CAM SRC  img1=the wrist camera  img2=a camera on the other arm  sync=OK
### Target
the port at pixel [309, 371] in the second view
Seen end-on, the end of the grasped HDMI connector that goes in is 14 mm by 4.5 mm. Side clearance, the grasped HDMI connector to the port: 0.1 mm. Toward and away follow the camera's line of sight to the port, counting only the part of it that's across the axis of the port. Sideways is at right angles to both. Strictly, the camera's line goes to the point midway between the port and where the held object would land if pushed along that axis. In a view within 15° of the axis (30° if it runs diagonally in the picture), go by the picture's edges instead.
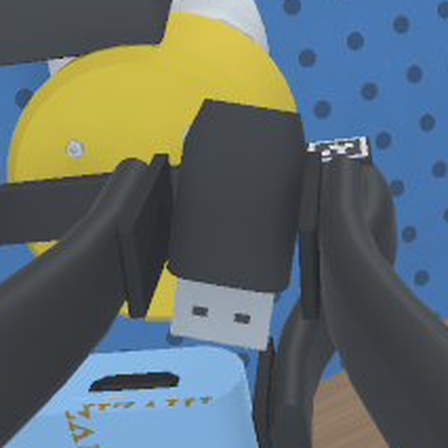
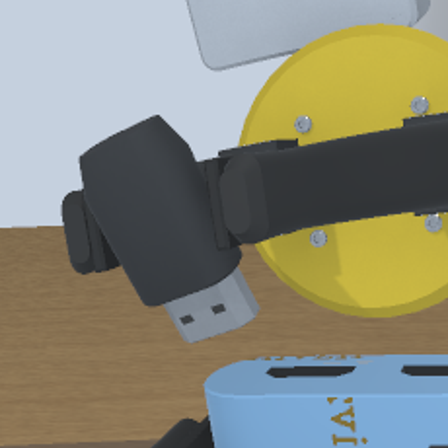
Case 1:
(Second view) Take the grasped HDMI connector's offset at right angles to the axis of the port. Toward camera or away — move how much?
7 mm toward the camera.
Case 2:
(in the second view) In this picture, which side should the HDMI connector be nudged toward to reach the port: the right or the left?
It should be nudged toward the right.
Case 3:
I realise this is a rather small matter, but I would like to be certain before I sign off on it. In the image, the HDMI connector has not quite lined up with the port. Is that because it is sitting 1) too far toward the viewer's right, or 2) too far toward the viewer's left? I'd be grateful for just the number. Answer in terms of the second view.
2
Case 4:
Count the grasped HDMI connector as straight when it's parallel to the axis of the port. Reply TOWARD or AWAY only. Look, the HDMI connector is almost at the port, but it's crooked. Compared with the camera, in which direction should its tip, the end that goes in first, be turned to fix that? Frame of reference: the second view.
TOWARD
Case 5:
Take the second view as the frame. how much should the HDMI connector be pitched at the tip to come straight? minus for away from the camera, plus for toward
+8°
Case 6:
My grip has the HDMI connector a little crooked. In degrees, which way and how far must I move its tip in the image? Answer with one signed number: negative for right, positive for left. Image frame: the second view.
20°
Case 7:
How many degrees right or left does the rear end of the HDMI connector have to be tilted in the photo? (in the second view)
20° right.
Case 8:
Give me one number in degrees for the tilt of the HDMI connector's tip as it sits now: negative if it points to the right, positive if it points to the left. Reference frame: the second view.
-20°
